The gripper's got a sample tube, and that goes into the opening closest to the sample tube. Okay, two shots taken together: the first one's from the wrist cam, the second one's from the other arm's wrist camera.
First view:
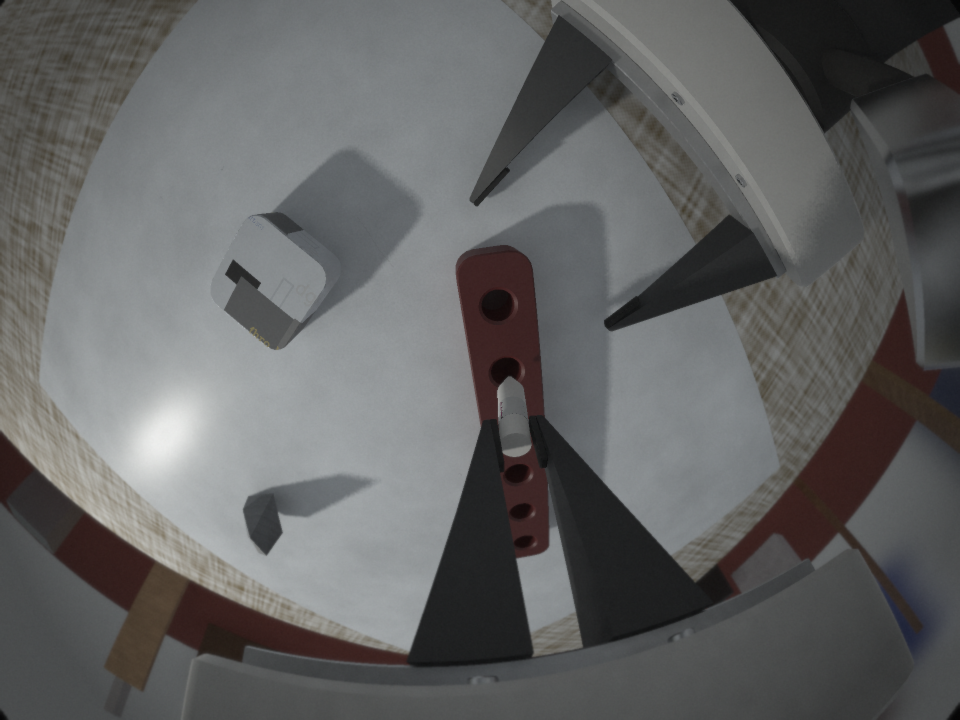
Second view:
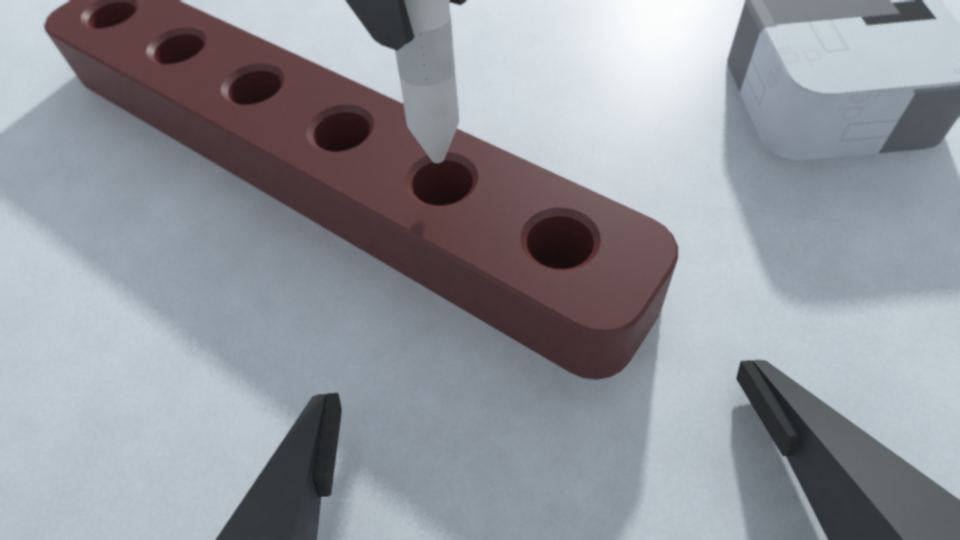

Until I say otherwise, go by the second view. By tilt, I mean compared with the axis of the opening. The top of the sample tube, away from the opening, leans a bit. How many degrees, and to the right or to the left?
2° to the right
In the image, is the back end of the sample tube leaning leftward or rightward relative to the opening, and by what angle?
Rightward, 2°
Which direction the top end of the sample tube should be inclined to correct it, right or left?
It should be inclined to the left.
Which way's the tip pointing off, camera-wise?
Toward the camera.
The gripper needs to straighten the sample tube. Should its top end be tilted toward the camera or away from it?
toward
